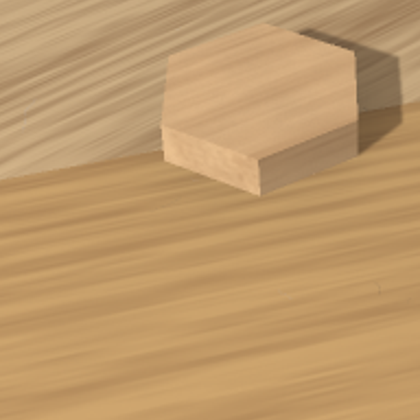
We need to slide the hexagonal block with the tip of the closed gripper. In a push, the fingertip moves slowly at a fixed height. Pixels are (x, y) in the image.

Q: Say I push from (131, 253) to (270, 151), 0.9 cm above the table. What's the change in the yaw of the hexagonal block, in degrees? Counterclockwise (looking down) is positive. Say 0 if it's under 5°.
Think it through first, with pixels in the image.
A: In the image, it goes mostly right.
The center of mass is at (261, 105).
The push's line passes below the center of mass.
Pushing right, below the center of mass, turns it counterclockwise.
Answer: 19
